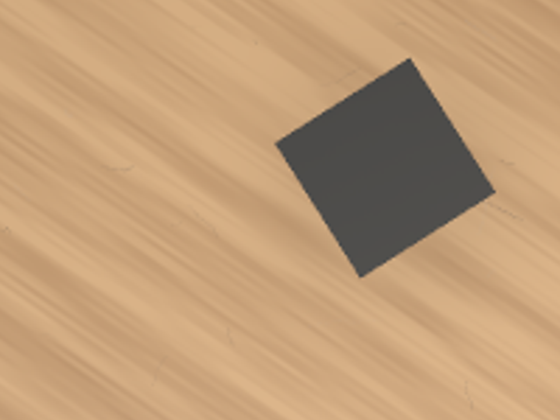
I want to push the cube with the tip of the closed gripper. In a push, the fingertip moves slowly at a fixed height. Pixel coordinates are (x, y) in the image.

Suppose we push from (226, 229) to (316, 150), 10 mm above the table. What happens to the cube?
It slides, and turns clockwise by about 25° (seen from above).
